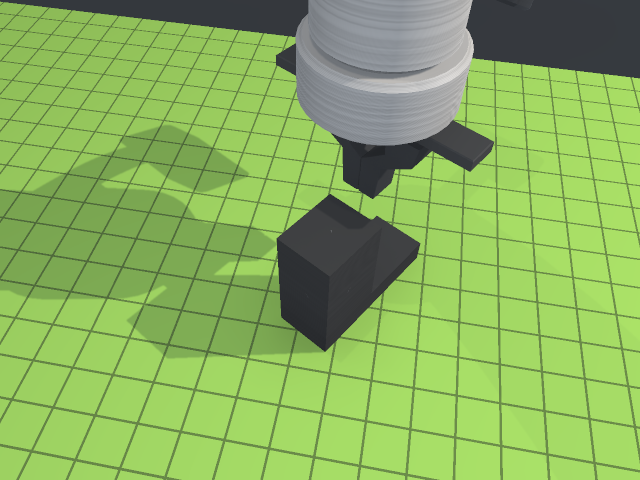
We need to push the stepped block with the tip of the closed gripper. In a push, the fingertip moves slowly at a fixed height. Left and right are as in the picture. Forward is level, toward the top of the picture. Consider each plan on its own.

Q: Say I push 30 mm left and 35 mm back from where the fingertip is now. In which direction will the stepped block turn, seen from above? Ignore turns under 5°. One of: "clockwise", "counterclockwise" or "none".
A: counterclockwise

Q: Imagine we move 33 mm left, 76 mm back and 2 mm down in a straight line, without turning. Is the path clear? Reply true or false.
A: false

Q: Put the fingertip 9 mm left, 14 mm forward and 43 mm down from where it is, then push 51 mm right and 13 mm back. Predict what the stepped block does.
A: It slides, and turns clockwise by about 30° (seen from above).

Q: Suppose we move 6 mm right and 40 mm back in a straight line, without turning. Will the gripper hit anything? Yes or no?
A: Yes
